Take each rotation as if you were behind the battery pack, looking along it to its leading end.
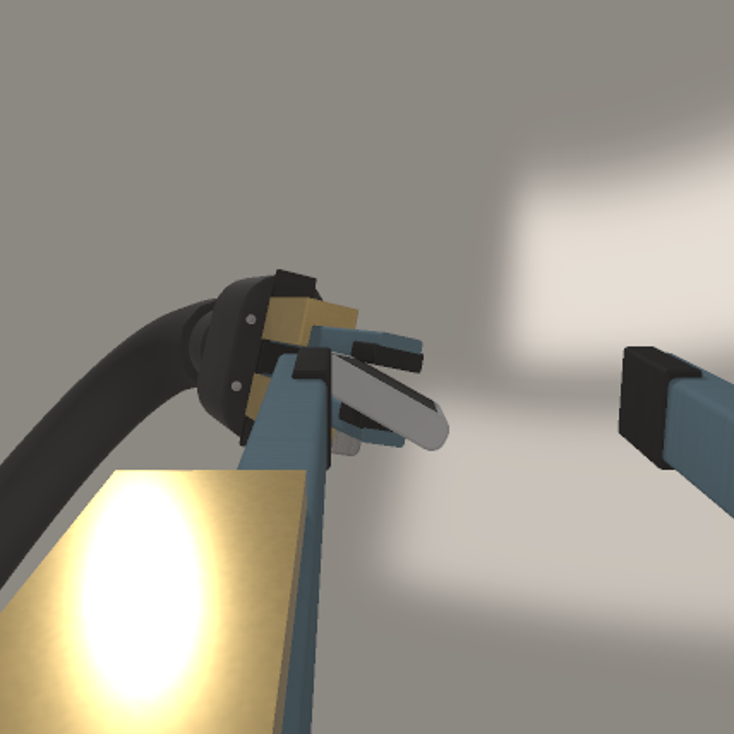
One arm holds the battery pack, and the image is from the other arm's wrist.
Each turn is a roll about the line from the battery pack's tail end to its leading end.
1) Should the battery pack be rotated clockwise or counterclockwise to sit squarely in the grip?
clockwise
